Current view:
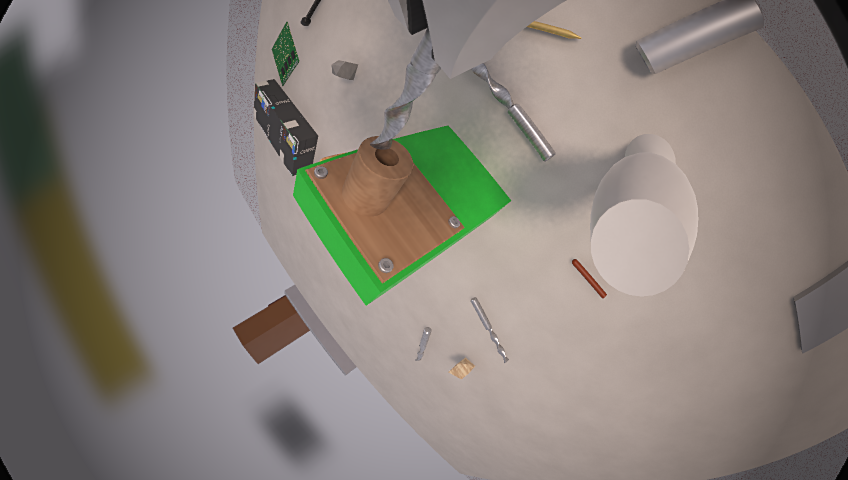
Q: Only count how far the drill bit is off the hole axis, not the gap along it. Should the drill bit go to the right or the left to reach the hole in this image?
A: The right
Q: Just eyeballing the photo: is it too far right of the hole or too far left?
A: It's too far left.
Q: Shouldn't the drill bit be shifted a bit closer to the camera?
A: Yes
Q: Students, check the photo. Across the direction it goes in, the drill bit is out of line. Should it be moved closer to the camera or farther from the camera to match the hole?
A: Closer
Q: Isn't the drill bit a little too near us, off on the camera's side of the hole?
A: No
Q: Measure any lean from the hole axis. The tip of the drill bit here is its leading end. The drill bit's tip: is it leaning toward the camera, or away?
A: away
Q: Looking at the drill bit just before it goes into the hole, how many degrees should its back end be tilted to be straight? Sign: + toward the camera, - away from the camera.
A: -13°
